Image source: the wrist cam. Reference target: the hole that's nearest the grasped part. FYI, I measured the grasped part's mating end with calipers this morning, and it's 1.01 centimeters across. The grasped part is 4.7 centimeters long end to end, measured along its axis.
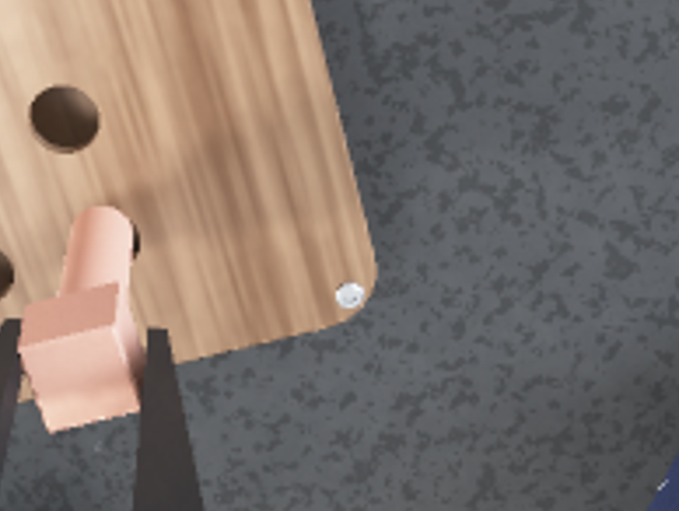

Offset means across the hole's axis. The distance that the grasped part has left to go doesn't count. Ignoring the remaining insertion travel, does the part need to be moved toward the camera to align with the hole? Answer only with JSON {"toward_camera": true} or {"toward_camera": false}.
{"toward_camera": false}
